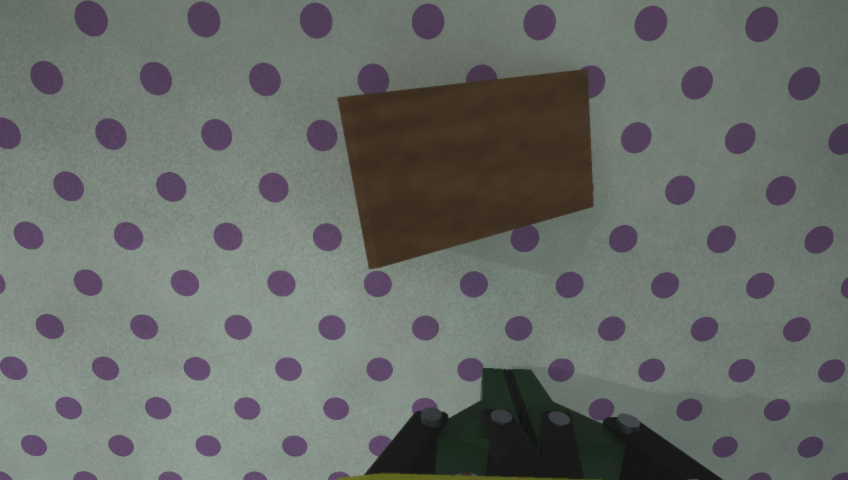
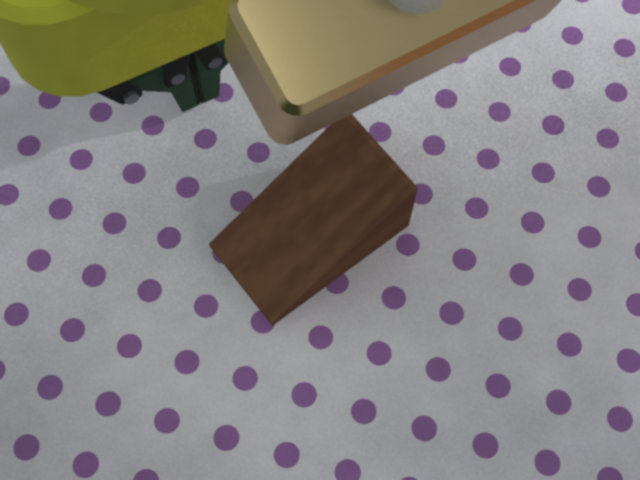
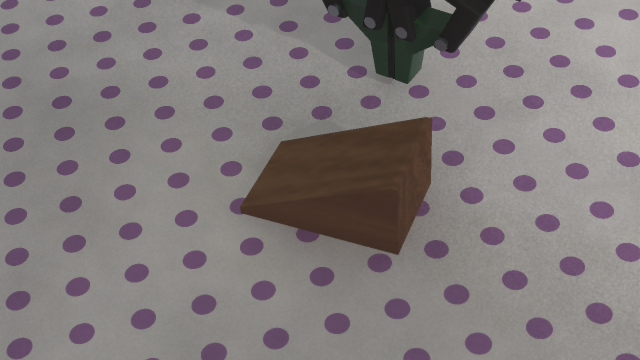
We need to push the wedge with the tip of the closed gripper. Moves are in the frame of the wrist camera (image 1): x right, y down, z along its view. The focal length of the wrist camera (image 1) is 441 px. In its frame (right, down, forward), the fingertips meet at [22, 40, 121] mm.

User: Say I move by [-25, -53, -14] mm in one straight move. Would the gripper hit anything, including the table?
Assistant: Yes.

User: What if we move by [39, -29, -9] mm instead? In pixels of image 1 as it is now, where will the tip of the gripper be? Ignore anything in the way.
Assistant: [664, 281]

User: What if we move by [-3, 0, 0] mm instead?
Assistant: [496, 385]
